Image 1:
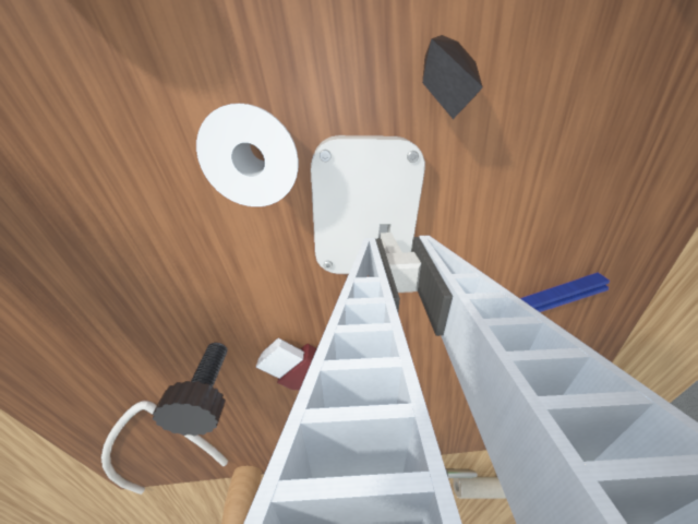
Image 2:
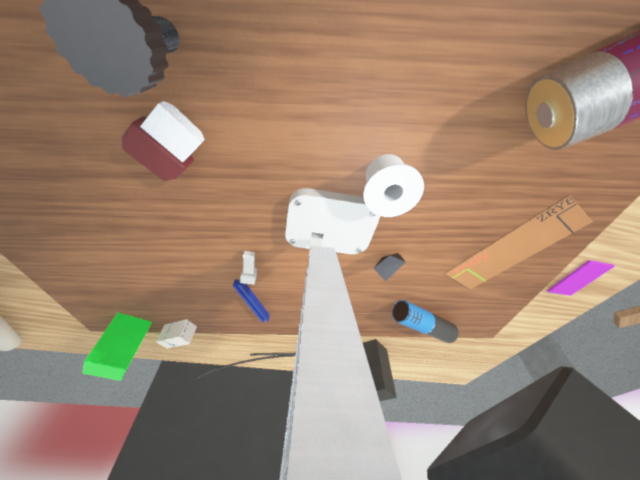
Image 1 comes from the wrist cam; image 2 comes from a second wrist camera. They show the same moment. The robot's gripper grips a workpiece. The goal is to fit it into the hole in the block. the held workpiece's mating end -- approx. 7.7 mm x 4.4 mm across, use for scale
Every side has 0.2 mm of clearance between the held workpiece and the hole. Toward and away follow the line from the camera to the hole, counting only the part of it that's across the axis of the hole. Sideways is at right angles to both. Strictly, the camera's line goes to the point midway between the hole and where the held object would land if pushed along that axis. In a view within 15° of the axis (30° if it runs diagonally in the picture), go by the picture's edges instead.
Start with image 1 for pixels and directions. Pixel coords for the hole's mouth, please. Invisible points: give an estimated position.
(384, 233)
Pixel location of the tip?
(385, 241)
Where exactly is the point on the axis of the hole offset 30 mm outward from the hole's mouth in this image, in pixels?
(398, 273)
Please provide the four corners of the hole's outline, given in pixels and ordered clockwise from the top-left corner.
(379, 224), (391, 224), (389, 241), (378, 241)
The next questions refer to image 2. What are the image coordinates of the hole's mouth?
(316, 236)
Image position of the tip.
(315, 240)
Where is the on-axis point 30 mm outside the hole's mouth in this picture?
(316, 269)
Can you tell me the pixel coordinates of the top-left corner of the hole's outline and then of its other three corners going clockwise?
(311, 232), (323, 234), (322, 239), (310, 237)
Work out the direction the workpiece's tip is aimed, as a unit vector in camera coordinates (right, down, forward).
[-0.06, -0.69, 0.72]
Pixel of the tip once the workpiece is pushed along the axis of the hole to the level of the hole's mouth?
(315, 235)
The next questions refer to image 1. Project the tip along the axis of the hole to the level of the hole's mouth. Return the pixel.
(383, 235)
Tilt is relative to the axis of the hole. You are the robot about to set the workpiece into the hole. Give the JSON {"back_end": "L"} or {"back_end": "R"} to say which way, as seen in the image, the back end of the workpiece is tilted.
{"back_end": "R"}
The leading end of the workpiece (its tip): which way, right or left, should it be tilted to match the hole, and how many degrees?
Right, 2.8°
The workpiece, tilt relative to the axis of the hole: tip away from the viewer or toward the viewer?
Away
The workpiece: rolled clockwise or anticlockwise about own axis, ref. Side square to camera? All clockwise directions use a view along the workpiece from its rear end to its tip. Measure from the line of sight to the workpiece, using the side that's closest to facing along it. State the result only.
Clockwise
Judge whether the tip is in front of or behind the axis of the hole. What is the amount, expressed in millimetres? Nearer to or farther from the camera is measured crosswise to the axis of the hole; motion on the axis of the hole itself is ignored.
Behind, 0.9 mm
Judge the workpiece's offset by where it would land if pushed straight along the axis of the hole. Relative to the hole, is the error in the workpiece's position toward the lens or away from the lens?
Away from the lens
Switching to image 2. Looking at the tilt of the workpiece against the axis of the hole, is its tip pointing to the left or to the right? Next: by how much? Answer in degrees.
Can't tell exactly from this view: probably between 9.0° left and 22.0° right. A closer look or another angle would help.
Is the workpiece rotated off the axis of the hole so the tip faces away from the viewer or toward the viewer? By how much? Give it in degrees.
Hard to tell from this view: somewhere between 25.0° toward and 4.0° away. A closer look or another angle would help.
